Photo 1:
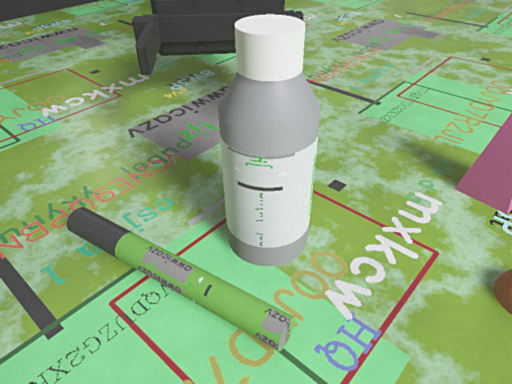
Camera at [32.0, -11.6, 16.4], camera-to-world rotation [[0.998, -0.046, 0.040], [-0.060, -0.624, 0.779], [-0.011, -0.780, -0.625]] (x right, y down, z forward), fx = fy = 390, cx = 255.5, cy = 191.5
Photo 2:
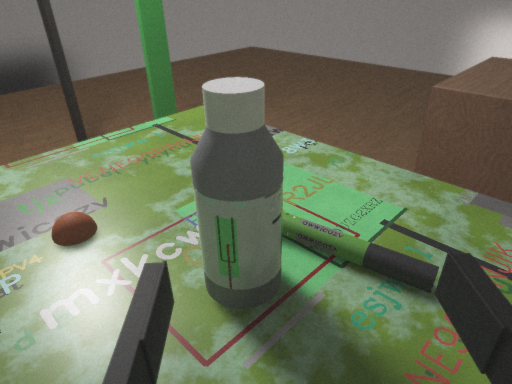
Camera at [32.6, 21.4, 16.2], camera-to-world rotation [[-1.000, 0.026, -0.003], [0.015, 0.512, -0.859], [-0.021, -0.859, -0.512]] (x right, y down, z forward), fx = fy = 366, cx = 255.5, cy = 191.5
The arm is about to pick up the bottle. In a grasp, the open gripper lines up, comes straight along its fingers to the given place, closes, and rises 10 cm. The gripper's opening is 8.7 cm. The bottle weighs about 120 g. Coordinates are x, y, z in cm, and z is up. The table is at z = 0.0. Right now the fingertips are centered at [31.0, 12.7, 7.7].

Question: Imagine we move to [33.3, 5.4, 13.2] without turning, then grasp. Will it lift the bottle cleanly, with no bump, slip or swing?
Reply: No

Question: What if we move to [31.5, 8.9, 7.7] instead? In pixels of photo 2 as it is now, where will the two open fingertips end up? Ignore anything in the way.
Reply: [177, 216] and [389, 209]

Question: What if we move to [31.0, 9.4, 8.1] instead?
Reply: [184, 215] and [405, 208]

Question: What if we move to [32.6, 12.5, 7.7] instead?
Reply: [122, 278] and [388, 270]

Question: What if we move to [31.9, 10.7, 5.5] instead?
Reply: [166, 288] and [384, 281]
